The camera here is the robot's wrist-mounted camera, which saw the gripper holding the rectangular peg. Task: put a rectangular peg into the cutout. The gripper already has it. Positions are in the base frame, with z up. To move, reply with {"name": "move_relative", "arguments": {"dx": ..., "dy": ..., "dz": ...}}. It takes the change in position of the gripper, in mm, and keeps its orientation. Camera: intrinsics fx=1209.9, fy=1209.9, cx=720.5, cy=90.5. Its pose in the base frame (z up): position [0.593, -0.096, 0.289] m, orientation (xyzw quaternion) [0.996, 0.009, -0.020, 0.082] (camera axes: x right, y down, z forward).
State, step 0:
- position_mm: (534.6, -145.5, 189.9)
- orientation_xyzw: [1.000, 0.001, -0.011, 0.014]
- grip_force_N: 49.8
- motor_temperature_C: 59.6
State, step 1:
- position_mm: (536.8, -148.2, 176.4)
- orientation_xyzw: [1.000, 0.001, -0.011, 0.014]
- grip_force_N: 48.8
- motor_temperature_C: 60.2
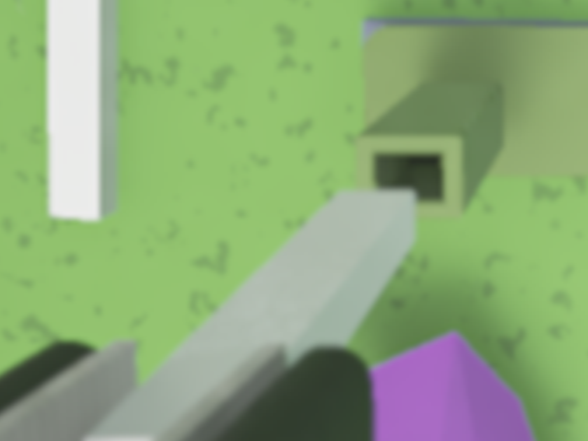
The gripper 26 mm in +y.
{"name": "move_relative", "arguments": {"dx": 0.0, "dy": 26.0, "dz": 0.0}}
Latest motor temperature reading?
60.2 C
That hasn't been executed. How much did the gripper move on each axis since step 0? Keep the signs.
(2.2, -2.7, -13.5)
